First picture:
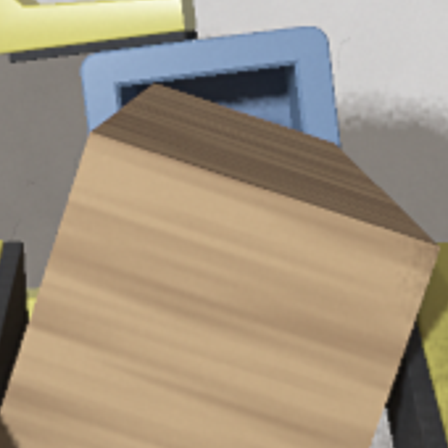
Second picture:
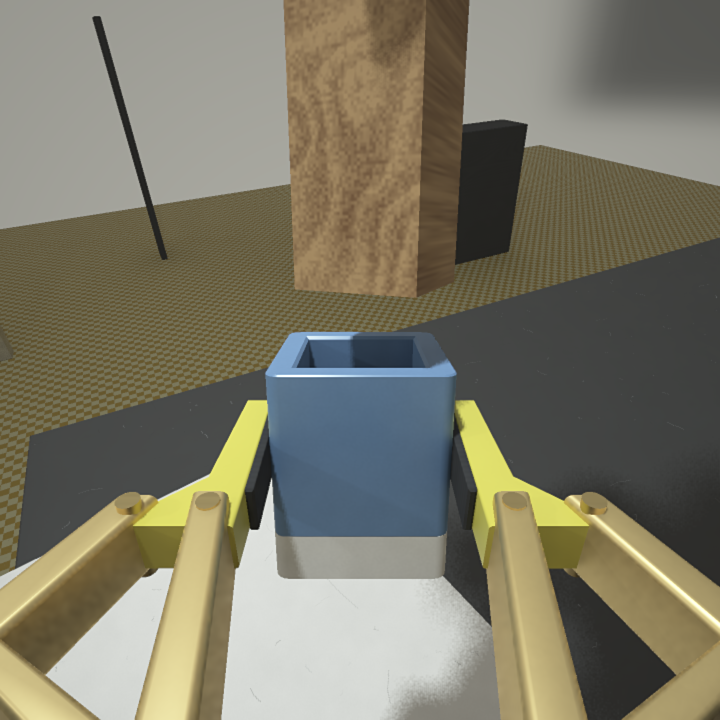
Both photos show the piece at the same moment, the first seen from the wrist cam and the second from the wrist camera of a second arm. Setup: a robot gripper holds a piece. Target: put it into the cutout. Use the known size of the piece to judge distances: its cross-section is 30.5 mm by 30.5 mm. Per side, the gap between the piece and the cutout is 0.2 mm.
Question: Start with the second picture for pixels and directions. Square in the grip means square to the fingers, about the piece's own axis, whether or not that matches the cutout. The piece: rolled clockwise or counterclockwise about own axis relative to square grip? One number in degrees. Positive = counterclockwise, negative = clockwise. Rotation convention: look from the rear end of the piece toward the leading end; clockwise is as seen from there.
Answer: -18
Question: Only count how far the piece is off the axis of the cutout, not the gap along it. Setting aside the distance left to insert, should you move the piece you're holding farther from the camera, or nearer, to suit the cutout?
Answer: Farther
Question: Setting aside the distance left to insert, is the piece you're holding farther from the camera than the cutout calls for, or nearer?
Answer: Nearer
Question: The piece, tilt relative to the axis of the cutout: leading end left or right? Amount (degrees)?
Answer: 0 deg
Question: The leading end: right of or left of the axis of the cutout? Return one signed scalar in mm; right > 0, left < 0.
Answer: 5
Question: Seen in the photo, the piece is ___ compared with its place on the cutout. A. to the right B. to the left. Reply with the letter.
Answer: A
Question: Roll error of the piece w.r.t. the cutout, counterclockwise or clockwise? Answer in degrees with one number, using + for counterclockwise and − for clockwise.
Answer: -25
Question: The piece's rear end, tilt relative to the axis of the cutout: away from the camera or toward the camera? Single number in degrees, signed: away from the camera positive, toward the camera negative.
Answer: 0
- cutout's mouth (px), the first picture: [217, 163]
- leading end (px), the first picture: [214, 202]
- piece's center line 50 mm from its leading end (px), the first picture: [212, 255]
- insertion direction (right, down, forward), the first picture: [0.03, -0.09, 1.00]
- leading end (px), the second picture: [378, 285]
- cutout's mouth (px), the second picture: [361, 350]
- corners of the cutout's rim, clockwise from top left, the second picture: [308, 336], [413, 336], [426, 367], [295, 367]
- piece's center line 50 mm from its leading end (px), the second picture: [381, 59]
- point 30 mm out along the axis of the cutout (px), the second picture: [361, 232]
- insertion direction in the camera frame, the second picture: [0.00, 0.96, 0.29]
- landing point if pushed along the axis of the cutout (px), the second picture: [378, 351]
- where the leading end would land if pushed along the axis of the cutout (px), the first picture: [215, 189]
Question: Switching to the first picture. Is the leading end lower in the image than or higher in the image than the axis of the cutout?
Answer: lower
